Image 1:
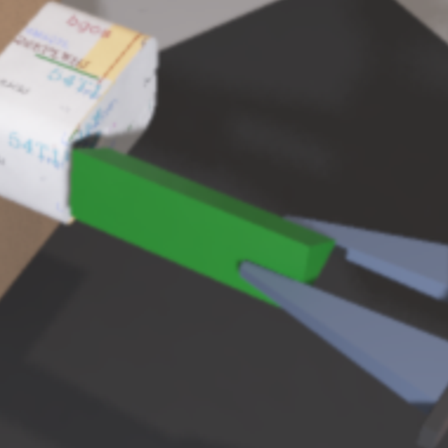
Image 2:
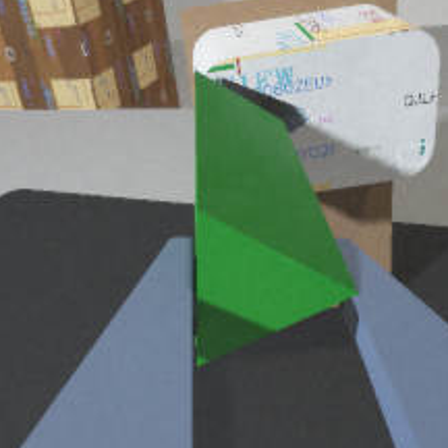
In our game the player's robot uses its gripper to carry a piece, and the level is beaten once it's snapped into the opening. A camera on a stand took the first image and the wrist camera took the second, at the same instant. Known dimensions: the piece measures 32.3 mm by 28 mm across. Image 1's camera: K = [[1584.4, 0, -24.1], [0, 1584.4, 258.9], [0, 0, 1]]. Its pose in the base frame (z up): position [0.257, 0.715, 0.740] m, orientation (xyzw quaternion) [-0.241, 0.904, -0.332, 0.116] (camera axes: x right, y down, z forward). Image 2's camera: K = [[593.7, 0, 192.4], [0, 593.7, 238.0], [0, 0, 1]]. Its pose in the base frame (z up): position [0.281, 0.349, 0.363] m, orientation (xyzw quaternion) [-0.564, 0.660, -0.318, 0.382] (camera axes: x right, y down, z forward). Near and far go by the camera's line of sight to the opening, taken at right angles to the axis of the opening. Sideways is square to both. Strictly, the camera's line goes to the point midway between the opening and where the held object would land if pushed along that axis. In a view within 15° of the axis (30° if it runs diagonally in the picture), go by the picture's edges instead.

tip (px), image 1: [83, 171]
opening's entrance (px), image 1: [85, 157]
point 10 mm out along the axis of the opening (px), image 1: [107, 166]
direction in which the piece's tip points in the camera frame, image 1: [-0.82, -0.38, 0.43]
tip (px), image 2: [224, 120]
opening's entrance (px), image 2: [258, 124]
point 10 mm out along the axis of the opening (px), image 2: [263, 135]
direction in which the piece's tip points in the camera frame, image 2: [0.00, -0.48, 0.88]
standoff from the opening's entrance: 5.8 mm
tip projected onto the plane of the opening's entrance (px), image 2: [222, 114]
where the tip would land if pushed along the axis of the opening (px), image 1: [70, 165]
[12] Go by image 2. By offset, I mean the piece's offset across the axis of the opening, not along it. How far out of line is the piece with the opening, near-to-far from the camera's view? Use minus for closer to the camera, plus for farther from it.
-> -7.5 mm
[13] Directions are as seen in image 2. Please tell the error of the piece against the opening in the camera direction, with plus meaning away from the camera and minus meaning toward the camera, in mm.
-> -7.5 mm
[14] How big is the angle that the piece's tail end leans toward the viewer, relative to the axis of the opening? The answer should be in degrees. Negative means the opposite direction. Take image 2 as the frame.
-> 3
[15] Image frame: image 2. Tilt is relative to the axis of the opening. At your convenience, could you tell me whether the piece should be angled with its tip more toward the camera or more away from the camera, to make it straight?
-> Toward
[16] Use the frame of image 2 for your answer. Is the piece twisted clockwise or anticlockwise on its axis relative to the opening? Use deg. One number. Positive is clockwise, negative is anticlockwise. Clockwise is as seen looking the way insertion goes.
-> 8
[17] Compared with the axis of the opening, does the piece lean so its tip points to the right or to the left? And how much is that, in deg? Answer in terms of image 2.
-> right, 2°
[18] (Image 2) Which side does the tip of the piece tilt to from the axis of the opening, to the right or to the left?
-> right
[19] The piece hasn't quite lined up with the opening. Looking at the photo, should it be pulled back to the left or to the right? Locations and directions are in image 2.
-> It should be pulled back to the right.
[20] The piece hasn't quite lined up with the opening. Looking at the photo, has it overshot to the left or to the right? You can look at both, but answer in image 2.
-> It has overshot to the left.
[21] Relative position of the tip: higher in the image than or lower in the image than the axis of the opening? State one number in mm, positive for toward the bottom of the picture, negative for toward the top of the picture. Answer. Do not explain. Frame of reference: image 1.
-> 5.2
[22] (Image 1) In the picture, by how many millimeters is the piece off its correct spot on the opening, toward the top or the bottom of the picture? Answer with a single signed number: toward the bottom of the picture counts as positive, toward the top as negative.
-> +5.2 mm
